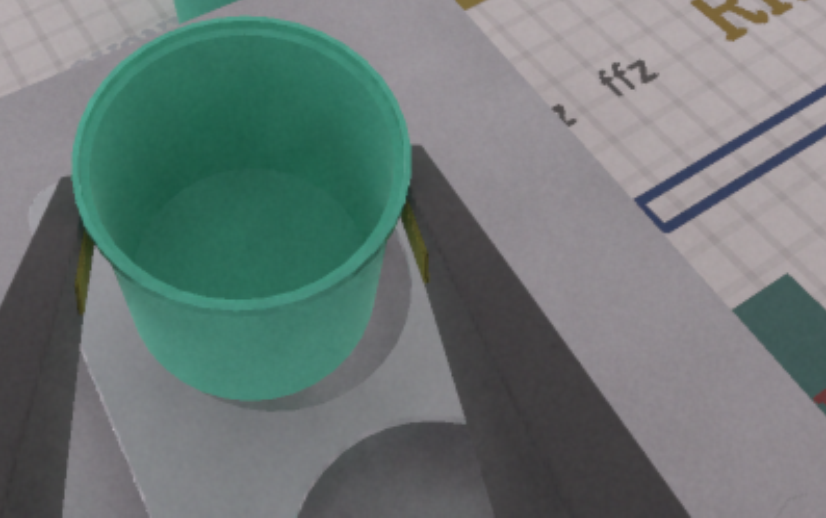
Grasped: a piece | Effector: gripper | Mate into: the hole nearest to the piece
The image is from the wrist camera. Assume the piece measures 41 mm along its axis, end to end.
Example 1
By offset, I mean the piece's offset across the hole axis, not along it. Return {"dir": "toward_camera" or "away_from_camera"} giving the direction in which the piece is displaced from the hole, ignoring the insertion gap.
{"dir": "toward_camera"}
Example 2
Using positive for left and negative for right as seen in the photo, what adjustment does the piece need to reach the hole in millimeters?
-4.3 mm
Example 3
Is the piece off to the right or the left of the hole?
It's off to the left.
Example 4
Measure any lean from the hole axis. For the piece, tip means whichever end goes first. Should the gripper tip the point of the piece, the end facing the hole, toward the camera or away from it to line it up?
Toward the camera
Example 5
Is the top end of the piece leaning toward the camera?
Yes
